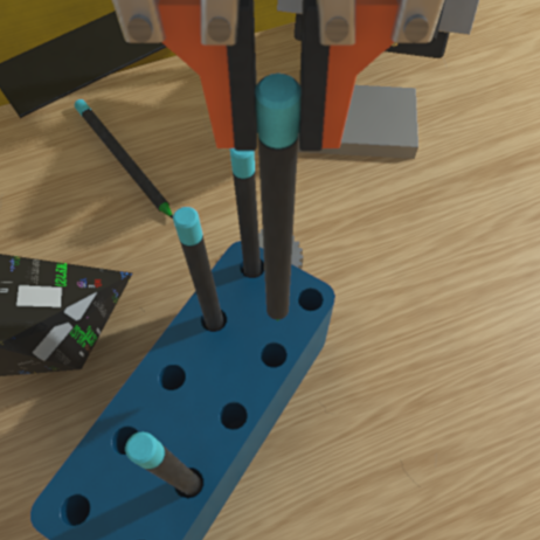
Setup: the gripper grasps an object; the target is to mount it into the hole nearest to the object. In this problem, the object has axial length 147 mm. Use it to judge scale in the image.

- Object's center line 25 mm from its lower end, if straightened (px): [277, 297]
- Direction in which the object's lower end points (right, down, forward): [0.00, 0.35, 0.94]
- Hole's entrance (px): [273, 354]
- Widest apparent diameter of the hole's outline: 26 px
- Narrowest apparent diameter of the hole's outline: 25 px
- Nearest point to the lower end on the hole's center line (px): [273, 323]
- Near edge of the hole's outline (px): [273, 367]
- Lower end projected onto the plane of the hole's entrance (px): [277, 352]
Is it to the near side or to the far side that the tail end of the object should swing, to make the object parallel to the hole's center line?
Far side
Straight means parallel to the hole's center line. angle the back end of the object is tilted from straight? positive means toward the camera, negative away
+3°
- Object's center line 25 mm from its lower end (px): [277, 300]
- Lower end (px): [277, 320]
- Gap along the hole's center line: 45 mm
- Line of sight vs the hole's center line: 19 degrees
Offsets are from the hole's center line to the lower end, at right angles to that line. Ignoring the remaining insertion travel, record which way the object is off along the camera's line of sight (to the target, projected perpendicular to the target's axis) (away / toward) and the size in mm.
Away, 1 mm
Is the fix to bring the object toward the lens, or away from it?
Toward the lens, 1 mm.
